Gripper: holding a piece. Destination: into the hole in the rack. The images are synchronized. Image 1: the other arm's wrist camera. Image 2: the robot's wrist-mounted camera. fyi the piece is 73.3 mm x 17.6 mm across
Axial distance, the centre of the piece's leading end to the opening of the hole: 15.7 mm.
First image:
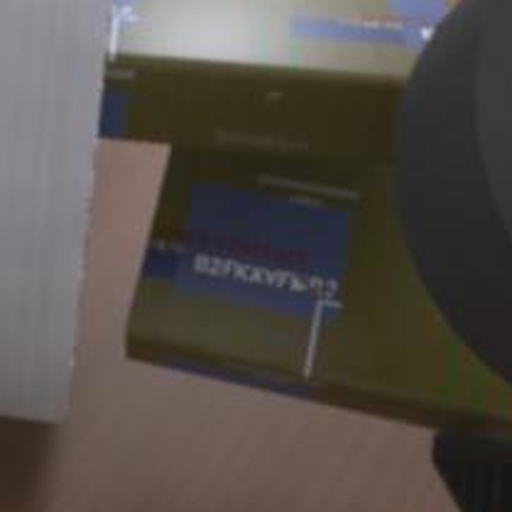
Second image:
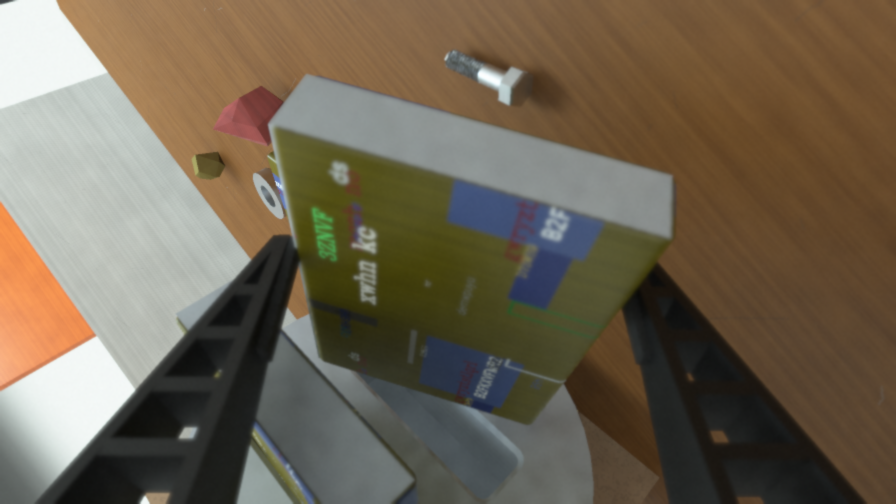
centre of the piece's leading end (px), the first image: (160, 201)
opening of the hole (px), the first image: (93, 178)
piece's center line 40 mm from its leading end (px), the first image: (343, 236)
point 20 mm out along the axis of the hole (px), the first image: (182, 187)
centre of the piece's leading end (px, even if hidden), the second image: (431, 369)
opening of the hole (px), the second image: (424, 402)
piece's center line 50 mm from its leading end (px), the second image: (448, 291)
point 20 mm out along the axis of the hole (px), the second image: (421, 373)
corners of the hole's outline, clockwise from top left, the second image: (338, 352), (377, 324), (522, 458), (483, 501)
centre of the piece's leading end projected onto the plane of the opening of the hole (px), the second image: (432, 391)
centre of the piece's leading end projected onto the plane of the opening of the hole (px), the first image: (91, 194)
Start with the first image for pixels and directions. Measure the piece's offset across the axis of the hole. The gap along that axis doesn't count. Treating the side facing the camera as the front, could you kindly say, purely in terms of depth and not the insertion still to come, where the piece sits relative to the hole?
Behind it
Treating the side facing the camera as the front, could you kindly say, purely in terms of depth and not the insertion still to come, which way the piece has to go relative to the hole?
Toward the front
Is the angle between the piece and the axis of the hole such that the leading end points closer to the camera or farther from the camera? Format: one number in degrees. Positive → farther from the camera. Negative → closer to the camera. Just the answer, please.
7.9
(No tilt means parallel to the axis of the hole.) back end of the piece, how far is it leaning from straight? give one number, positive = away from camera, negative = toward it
-7.9°
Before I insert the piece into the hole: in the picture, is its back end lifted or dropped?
Dropped
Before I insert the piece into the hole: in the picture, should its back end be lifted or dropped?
Lifted
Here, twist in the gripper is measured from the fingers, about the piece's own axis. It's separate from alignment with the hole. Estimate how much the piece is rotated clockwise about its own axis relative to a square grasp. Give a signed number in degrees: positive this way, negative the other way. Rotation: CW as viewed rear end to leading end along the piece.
14.9
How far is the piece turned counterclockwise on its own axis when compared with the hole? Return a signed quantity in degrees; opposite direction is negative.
30.3
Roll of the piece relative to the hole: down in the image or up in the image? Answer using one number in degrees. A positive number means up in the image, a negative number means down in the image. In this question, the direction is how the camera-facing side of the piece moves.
-30.3
